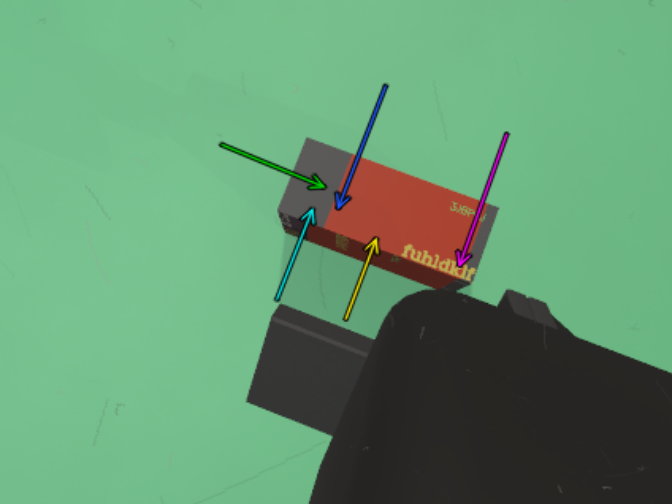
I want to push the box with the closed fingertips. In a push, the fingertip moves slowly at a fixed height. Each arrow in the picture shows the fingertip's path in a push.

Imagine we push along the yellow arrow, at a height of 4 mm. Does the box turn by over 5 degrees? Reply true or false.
false
